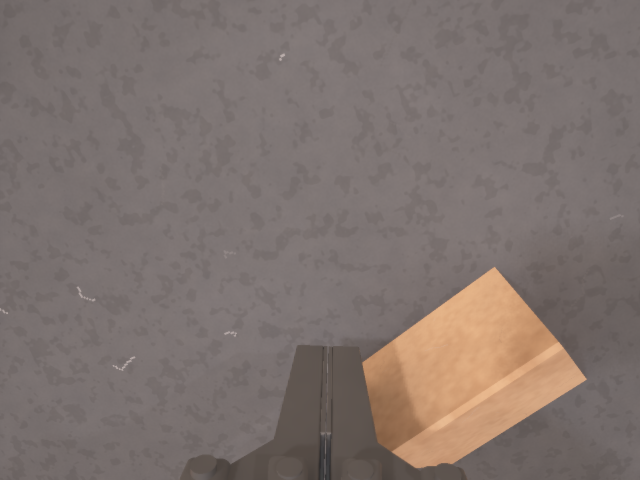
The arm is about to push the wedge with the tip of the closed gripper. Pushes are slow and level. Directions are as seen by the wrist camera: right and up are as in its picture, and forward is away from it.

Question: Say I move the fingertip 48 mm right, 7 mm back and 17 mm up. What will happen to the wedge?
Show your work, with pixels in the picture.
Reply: The push goes from (327, 371) to (516, 312).
In the picture, it goes mostly right.
The center of mass is at (469, 383). Projected to the push's height, it's at (476, 397).
The push's line passes above the center of mass.
Pushing right, above the center of mass, turns it clockwise.
Answer: It slides, and turns clockwise by about 15° (seen from above).

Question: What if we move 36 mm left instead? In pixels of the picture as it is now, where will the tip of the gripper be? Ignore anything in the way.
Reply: (196, 371)
